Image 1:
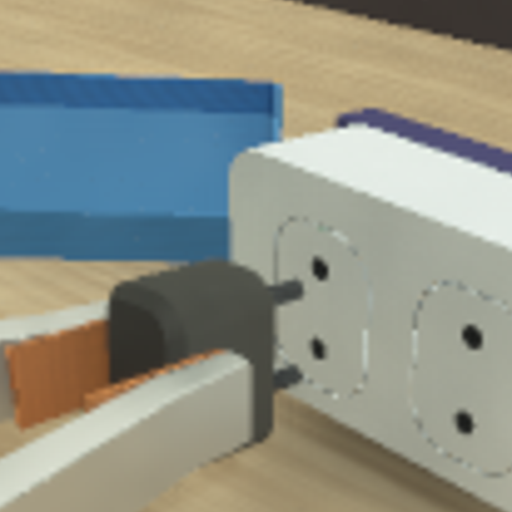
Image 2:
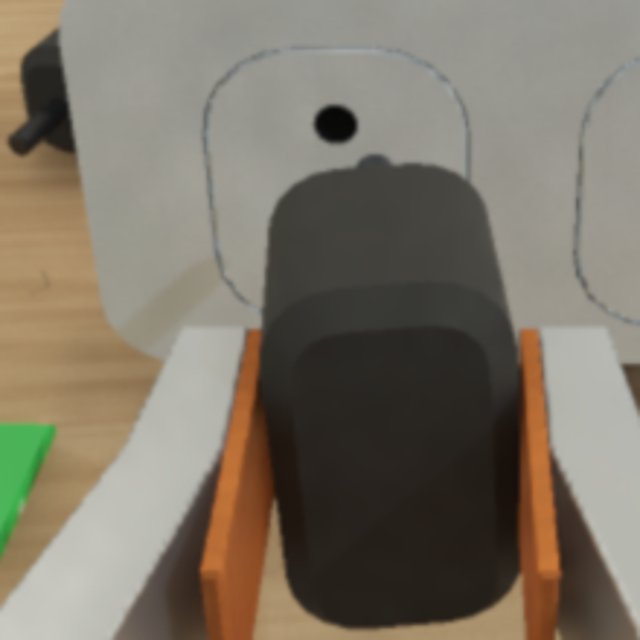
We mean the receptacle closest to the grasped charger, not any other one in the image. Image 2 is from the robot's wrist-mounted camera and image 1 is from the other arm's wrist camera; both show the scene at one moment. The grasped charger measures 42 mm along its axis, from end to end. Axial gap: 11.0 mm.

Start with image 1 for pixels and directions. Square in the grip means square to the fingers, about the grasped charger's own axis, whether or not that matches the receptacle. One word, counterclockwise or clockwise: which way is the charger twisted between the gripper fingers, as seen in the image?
counterclockwise
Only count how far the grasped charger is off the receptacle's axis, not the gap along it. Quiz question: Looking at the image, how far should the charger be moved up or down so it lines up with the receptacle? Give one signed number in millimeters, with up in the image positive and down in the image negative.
+2.8 mm
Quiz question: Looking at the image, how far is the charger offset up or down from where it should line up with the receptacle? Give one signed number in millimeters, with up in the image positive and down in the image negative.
-2.8 mm
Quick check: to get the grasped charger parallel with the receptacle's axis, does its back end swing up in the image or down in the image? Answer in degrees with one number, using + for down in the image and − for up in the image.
1
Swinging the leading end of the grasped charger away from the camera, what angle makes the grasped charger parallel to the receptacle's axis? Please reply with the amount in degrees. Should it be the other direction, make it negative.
-6
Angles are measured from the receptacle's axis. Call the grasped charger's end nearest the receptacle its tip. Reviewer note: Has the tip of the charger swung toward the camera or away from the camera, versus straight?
The tip has swung 6° away from the camera.
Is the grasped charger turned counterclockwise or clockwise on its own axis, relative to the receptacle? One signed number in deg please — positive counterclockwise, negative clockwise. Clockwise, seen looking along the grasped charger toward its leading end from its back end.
2
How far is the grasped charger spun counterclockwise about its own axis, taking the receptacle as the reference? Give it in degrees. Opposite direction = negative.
2
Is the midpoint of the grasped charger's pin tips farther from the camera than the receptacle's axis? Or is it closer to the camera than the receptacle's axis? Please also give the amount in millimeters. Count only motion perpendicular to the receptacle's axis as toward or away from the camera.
Closer, 4.5 mm
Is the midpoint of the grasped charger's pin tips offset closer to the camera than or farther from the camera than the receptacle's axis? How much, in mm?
Closer, 4.5 mm
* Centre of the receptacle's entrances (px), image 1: (319, 309)
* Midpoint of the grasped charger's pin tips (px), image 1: (297, 331)
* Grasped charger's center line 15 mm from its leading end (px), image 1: (245, 349)
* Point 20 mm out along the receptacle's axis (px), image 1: (247, 334)
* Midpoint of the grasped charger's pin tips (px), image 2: (380, 246)
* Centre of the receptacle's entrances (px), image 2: (339, 196)
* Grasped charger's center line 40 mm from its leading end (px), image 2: (397, 469)
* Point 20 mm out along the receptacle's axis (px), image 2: (326, 292)
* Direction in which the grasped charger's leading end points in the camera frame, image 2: [-0.08, -0.47, 0.88]
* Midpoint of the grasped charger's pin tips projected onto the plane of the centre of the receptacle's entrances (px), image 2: (384, 196)
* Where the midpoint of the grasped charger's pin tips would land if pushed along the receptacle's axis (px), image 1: (336, 318)
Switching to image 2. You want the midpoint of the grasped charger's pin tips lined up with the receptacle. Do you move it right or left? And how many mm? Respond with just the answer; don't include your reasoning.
Left, 5.3 mm
